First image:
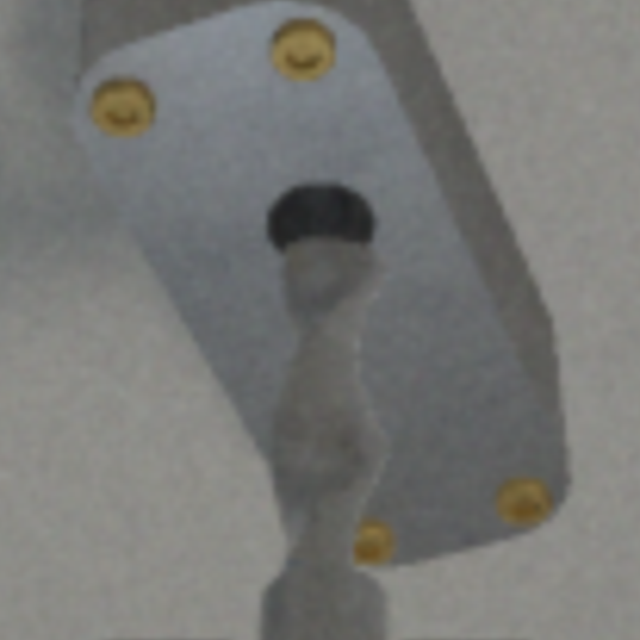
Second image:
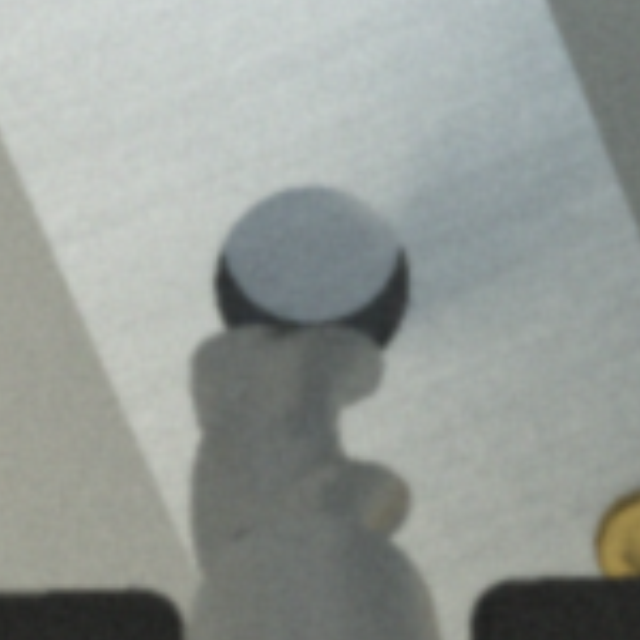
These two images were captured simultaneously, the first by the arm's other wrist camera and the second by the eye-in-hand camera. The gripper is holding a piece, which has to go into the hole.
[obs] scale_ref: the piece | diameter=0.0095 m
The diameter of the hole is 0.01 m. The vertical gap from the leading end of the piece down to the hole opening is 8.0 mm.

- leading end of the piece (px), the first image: (336, 259)
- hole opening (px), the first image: (320, 224)
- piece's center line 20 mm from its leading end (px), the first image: (331, 408)
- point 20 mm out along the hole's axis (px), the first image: (320, 378)
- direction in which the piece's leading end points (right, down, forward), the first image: [0.03, -0.62, 0.78]
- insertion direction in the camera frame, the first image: [0.00, -0.67, 0.74]
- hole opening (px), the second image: (312, 284)
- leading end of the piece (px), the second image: (286, 368)
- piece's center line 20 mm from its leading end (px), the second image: (297, 477)
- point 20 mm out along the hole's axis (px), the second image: (313, 350)
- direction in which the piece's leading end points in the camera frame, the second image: [-0.05, -0.32, 0.95]
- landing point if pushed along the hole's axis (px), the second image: (287, 341)
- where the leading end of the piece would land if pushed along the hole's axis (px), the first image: (335, 200)

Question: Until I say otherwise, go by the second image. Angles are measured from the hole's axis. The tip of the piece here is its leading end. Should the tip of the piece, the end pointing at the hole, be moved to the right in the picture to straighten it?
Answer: Yes

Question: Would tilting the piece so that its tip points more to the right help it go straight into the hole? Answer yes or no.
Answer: yes

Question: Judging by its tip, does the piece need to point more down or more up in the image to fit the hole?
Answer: down

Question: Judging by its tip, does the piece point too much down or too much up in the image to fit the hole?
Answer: up

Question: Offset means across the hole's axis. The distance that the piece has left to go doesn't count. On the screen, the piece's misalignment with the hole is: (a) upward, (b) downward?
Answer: (b) downward

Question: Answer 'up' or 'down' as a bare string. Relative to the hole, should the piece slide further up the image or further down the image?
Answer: up
